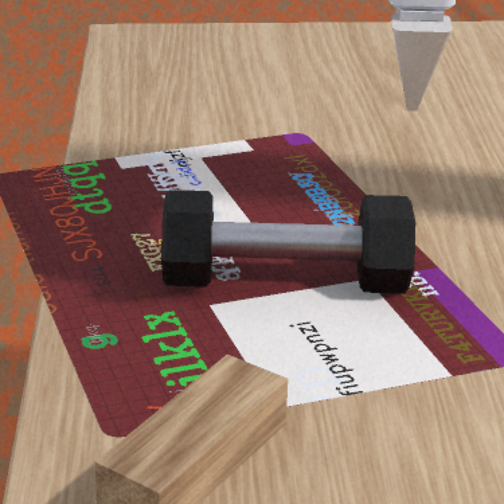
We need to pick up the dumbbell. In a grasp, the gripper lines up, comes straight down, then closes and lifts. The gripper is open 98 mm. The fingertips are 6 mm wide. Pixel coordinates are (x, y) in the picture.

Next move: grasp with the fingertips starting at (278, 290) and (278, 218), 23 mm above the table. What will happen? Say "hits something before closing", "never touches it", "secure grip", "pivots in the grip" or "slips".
secure grip
